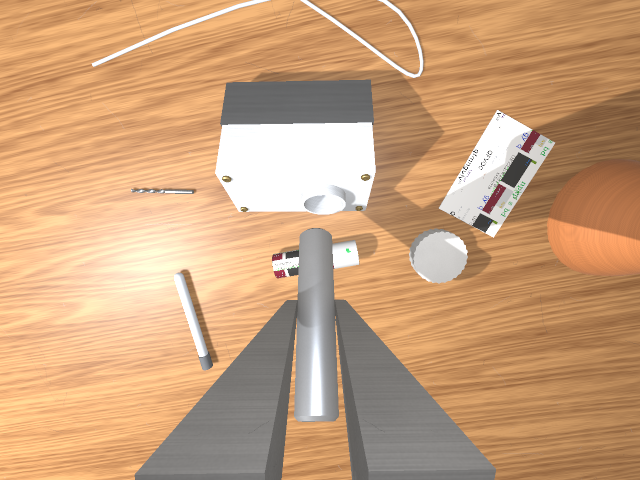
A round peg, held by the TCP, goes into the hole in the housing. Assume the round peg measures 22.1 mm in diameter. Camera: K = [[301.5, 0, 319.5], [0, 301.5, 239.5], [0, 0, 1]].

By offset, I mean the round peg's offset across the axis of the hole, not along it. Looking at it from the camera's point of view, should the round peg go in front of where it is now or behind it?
front

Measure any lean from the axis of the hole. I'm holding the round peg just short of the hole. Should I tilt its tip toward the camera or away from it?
Toward the camera.

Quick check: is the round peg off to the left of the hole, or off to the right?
It's off to the left.

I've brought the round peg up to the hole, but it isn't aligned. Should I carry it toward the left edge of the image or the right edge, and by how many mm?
The right edge, 5.3 mm

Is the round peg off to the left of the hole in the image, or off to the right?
It's off to the left.
